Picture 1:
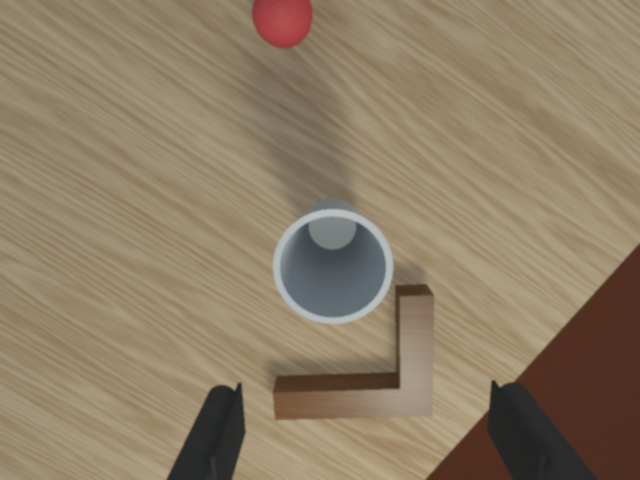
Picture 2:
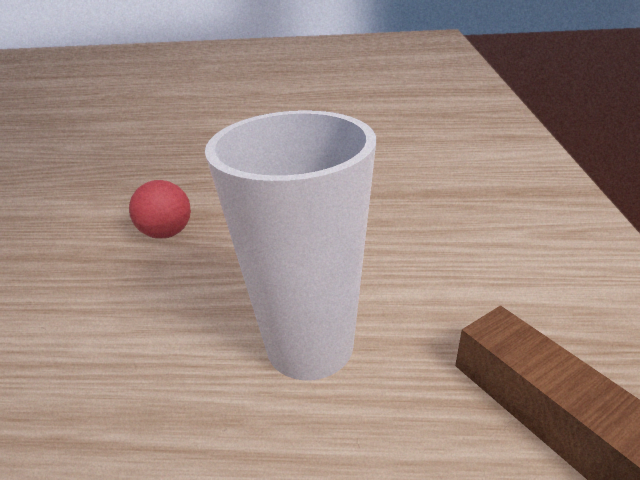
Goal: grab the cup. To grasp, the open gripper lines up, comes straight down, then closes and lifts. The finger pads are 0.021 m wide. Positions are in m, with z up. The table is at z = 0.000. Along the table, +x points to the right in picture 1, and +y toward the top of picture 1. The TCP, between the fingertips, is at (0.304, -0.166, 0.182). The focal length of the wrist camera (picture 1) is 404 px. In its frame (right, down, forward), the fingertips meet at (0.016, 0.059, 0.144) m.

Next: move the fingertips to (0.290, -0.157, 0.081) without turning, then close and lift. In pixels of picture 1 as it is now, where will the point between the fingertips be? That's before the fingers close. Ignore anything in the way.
(328, 284)

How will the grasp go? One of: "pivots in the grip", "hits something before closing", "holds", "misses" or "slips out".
holds

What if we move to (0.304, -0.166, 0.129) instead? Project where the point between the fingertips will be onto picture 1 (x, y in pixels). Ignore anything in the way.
(356, 336)

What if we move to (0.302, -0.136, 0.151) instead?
(355, 294)

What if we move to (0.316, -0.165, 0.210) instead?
(414, 464)

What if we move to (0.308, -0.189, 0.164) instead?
(370, 427)
